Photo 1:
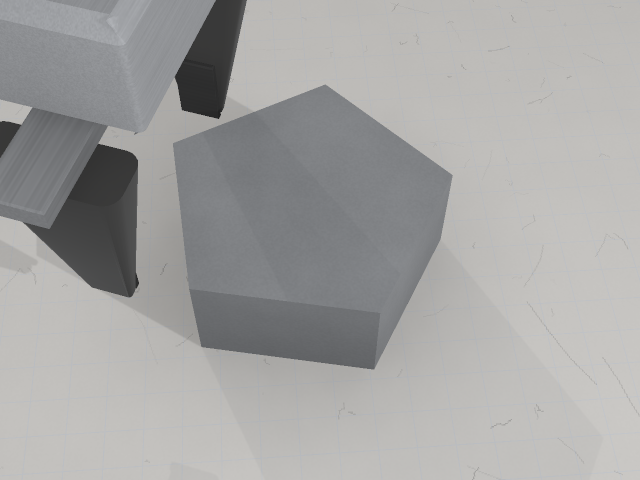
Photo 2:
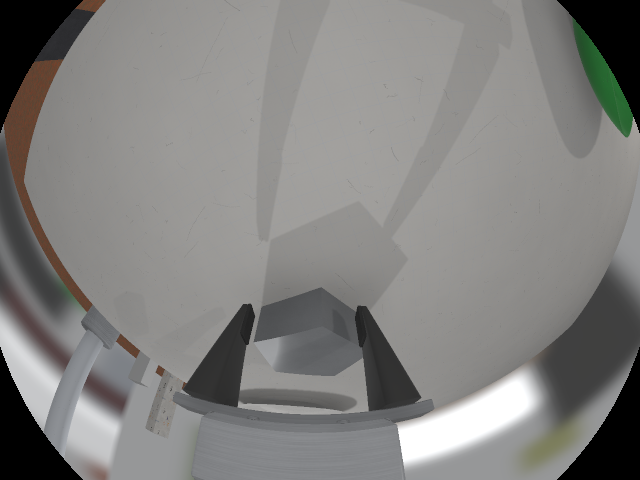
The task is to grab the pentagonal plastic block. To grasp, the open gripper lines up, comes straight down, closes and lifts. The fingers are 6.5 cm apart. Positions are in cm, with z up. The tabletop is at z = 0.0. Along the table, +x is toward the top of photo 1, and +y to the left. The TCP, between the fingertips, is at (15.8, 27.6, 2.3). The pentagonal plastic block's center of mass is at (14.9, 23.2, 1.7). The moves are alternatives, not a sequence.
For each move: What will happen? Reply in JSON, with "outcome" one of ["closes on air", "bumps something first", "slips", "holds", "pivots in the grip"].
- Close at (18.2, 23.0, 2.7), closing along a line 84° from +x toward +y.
{"outcome": "slips"}
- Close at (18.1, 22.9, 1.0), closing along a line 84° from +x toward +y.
{"outcome": "slips"}
